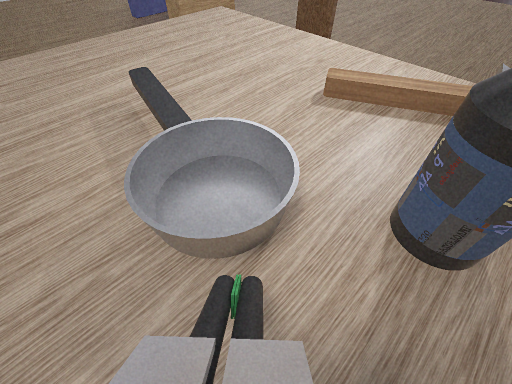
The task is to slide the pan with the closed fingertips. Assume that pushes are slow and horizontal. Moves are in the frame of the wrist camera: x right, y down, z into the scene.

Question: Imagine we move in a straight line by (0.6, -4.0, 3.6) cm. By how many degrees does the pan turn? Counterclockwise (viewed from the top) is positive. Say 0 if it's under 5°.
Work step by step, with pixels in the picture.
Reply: The push goes from (238, 284) to (252, 201).
In the picture, it goes mostly up.
The center of mass is at (209, 176). Projected to the push's height, it's at (206, 158).
The push's line passes right of the center of mass.
Pushing up, right of the center of mass, turns it counterclockwise.
Answer: 10

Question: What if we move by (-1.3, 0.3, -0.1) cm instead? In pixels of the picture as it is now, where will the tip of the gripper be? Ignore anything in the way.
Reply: (212, 292)

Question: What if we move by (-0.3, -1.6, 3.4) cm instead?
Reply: (237, 240)

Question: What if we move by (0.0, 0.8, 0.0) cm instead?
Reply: (238, 301)

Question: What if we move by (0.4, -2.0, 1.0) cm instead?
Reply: (246, 241)

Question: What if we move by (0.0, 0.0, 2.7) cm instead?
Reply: (241, 268)
